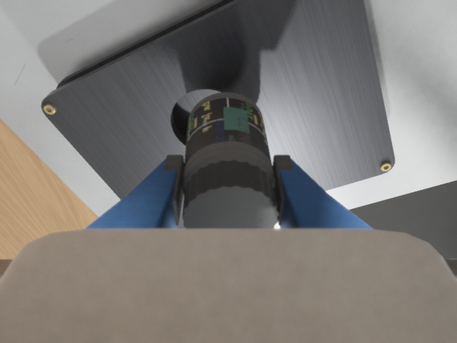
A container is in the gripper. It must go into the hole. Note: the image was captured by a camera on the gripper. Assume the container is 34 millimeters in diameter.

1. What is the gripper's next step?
Tilt the container's rear end 5 degrees to the left and 3 degrees nearer to the camera, pivoting on its leading end. Shift the container 9 mm to the left and 9 mm further from the camera. Then guide it straight in.
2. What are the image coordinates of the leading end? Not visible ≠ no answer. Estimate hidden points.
(225, 123)
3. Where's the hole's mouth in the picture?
(207, 123)
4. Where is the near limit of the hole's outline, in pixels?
(210, 89)
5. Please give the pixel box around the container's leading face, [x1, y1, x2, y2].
[192, 94, 258, 148]
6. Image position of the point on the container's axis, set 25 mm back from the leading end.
(227, 158)
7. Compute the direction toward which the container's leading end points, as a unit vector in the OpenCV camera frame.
[-0.04, -0.68, 0.73]
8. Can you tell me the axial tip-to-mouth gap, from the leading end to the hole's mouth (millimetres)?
12
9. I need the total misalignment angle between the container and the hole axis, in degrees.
6
